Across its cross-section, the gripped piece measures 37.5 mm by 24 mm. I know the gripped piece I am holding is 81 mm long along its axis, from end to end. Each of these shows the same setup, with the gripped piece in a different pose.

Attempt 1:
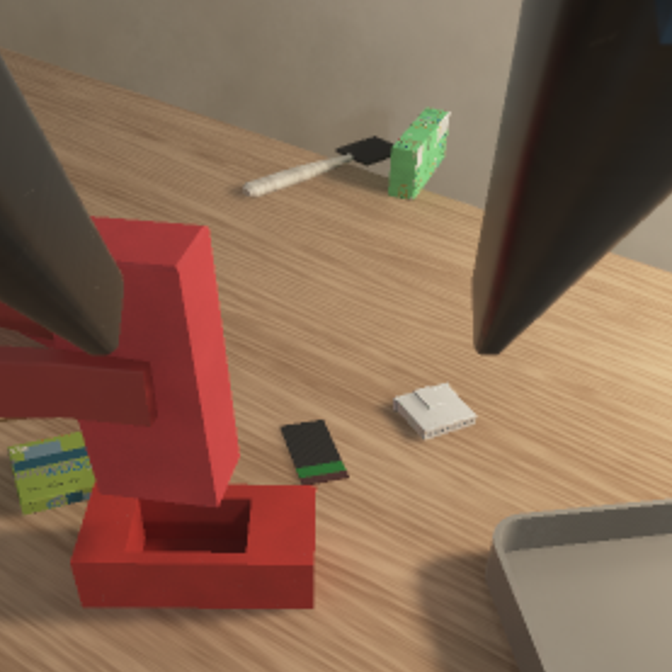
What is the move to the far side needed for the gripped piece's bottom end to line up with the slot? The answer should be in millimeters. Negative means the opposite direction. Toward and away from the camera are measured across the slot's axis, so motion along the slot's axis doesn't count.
3.3
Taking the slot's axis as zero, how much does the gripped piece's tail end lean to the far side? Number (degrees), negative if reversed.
1
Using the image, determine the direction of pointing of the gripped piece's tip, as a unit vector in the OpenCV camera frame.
[-0.02, 0.74, 0.67]
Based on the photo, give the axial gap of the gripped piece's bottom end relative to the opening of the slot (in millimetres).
25.3

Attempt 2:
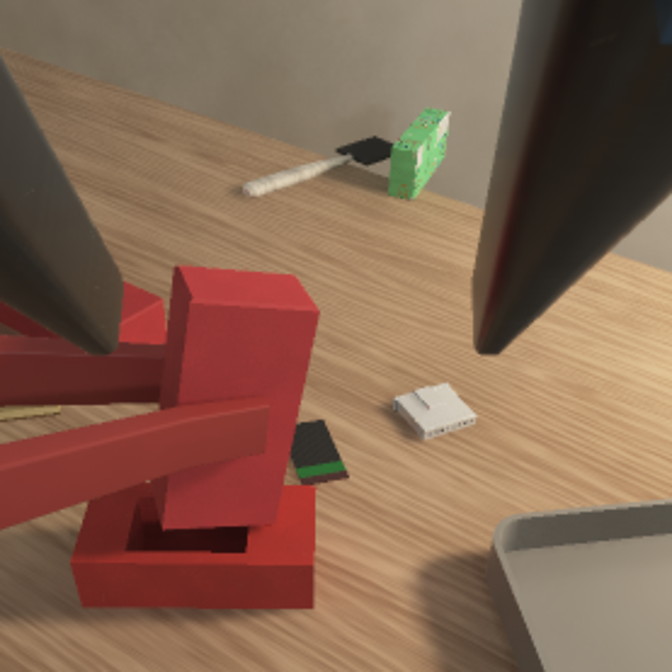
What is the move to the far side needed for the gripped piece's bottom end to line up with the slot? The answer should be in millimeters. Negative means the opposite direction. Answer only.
-2.3
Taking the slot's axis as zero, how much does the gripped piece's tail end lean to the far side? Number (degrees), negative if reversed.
6
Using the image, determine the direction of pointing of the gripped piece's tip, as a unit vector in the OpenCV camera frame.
[-0.24, 0.81, 0.54]
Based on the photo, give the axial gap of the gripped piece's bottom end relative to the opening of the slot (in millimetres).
4.7

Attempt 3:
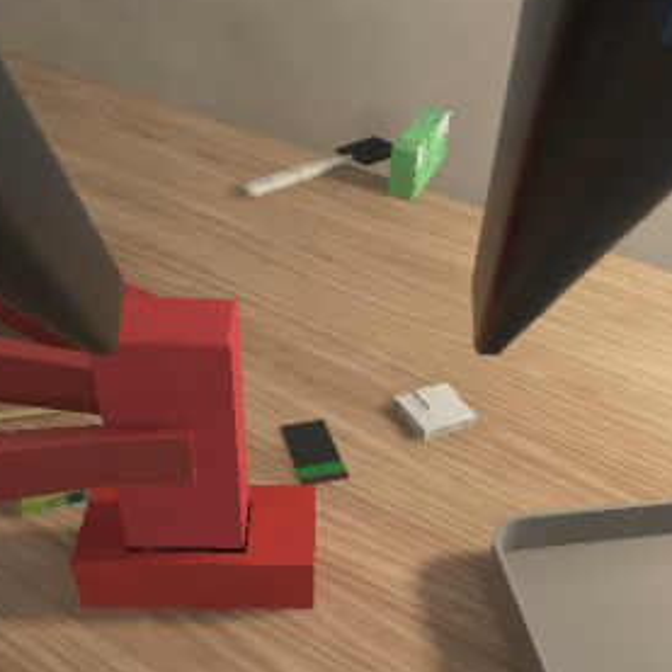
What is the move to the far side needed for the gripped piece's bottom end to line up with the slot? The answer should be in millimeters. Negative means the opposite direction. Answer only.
0.0
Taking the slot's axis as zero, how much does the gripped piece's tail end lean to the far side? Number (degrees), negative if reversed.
0
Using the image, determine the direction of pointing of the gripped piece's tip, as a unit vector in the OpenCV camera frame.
[-0.07, 0.74, 0.67]
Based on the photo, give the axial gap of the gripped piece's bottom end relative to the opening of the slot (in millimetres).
0.5

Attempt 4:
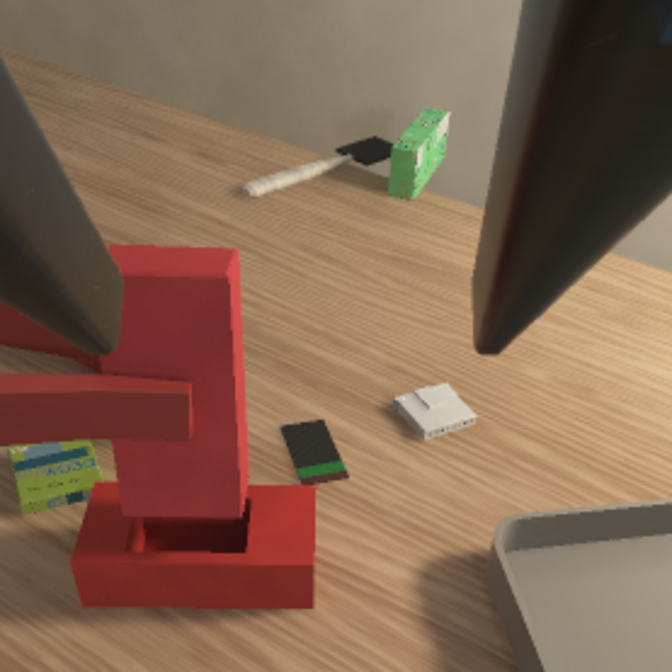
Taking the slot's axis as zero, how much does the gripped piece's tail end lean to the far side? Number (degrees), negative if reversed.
10
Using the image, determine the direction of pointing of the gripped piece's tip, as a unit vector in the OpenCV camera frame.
[-0.05, 0.84, 0.53]
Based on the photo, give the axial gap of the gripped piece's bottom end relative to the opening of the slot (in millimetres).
12.1

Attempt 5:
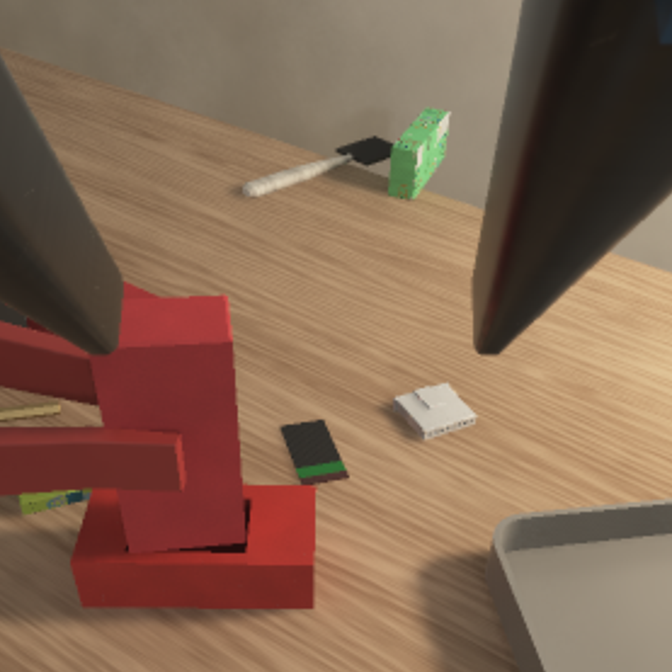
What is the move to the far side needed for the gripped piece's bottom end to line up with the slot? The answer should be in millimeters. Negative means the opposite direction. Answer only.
0.2
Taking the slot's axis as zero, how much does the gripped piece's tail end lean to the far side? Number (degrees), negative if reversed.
0
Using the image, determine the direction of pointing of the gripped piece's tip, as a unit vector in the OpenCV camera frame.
[-0.07, 0.74, 0.67]
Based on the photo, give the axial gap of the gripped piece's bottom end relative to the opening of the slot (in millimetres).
0.3

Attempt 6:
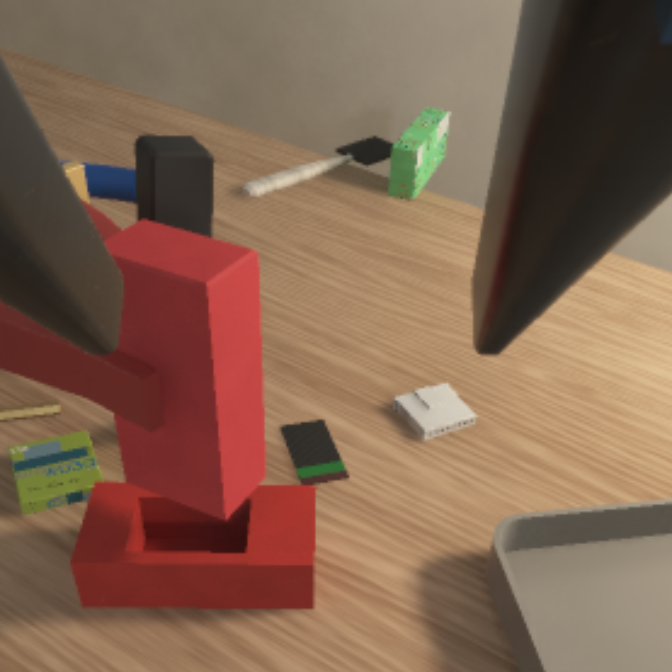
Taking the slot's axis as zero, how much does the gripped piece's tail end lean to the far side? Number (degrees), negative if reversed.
2
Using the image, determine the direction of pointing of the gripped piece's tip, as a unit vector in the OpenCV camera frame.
[-0.07, 0.76, 0.65]
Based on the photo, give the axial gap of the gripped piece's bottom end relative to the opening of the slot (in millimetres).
19.6

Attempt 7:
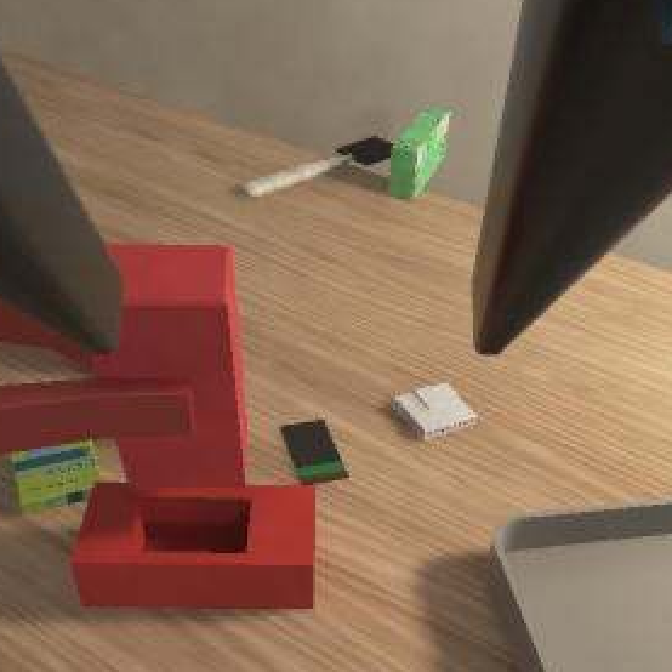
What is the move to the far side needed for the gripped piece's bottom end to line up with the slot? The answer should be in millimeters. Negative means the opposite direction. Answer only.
-12.6
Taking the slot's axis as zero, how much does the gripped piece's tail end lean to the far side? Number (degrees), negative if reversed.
-11
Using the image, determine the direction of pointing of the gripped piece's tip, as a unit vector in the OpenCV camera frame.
[-0.08, 0.60, 0.80]
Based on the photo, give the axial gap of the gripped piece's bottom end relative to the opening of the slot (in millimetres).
17.2

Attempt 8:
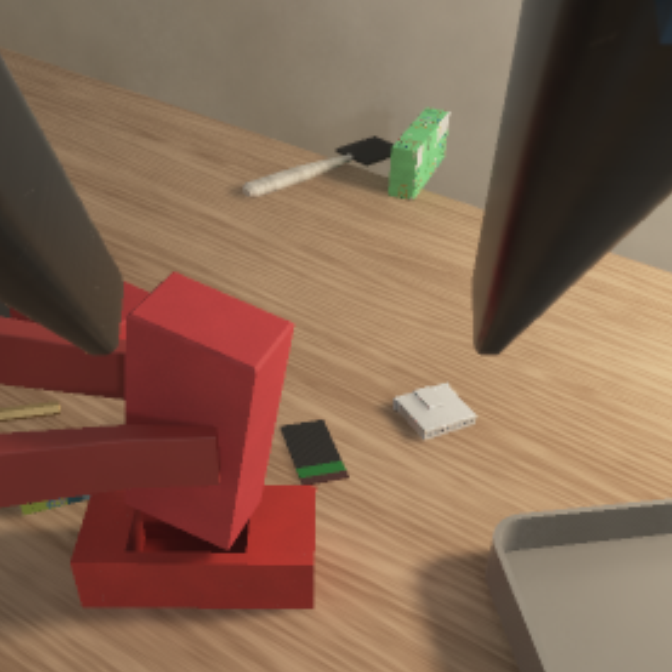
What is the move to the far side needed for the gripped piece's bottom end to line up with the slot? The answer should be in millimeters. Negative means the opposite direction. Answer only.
-2.4
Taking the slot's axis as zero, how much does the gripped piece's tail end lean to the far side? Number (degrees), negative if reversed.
-9
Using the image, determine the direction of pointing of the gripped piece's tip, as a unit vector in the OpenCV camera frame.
[-0.23, 0.64, 0.73]
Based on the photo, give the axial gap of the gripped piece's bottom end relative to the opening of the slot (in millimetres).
6.8
